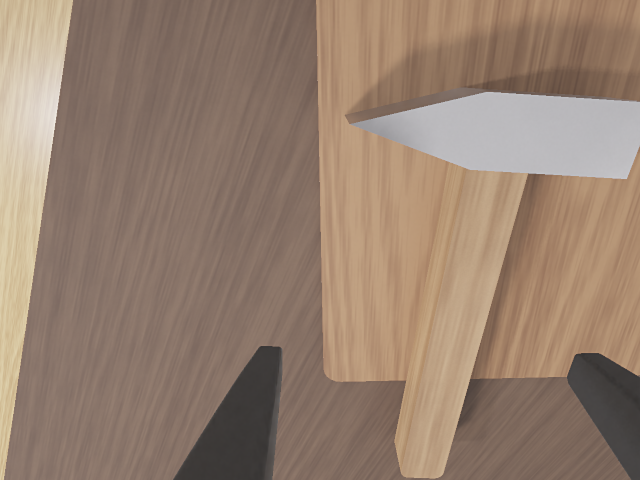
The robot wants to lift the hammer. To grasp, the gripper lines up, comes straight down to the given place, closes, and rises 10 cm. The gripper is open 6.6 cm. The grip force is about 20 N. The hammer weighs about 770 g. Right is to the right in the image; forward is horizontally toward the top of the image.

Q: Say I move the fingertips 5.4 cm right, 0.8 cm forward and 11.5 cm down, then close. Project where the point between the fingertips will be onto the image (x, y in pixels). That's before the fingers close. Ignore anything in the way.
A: (478, 185)

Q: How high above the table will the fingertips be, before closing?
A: 0.8 cm

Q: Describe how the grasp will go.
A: It's held firmly, and lifts cleanly.

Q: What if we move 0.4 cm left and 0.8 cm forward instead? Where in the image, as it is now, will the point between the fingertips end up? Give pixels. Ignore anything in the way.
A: (413, 333)

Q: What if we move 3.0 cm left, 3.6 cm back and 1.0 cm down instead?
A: (301, 437)

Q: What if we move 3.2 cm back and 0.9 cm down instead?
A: (406, 429)

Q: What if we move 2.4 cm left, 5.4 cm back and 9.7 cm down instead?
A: (318, 314)

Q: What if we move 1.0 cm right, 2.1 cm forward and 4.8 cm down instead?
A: (427, 205)

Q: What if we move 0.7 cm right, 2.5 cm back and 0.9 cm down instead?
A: (433, 412)

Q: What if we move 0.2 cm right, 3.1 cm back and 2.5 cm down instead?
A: (402, 386)
